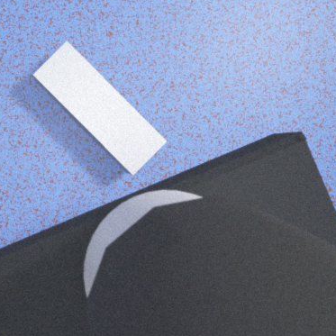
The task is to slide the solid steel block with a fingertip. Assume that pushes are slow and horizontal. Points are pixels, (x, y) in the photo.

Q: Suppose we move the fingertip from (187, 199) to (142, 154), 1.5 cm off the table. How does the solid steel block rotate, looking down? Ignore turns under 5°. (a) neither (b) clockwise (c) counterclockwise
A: a
